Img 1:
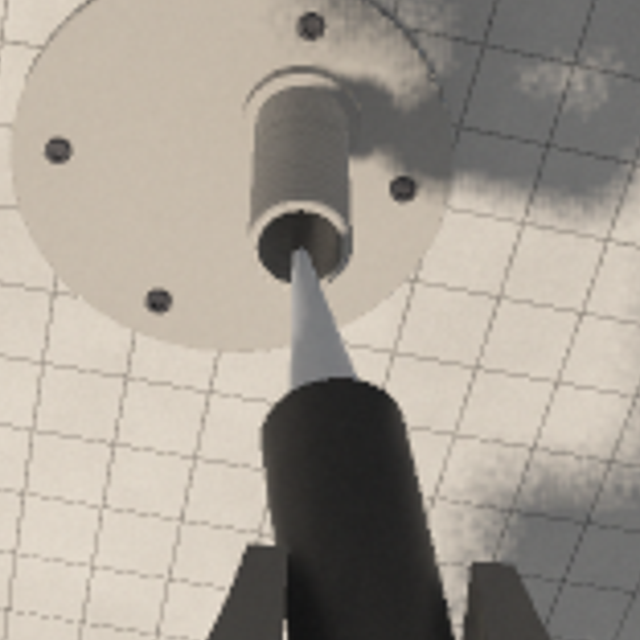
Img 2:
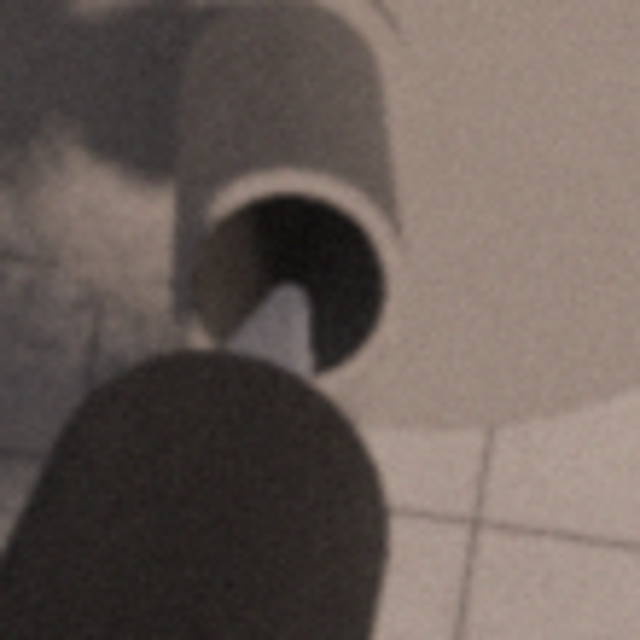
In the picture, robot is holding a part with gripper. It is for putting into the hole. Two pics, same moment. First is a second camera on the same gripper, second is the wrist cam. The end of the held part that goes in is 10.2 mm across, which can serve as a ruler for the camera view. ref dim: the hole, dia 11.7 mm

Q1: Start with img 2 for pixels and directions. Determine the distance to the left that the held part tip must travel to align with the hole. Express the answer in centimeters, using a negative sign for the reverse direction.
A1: 0.00
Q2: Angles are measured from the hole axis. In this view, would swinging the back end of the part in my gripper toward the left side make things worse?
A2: Yes
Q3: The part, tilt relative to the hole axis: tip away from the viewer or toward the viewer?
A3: Away
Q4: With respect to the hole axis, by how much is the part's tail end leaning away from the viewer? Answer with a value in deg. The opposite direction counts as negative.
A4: -5
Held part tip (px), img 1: (300, 255)
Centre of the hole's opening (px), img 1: (300, 247)
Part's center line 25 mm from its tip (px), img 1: (321, 372)
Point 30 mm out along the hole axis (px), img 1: (299, 373)
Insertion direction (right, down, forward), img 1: [-0.03, -0.58, 0.81]
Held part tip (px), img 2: (289, 302)
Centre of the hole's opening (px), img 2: (288, 287)
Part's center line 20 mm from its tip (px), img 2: (251, 413)
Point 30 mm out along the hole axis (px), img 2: (296, 503)
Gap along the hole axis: 0.22 cm
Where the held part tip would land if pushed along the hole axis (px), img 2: (288, 288)
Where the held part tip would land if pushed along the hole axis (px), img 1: (300, 247)
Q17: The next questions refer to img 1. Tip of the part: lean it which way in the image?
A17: Right
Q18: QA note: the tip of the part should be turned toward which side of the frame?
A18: Right
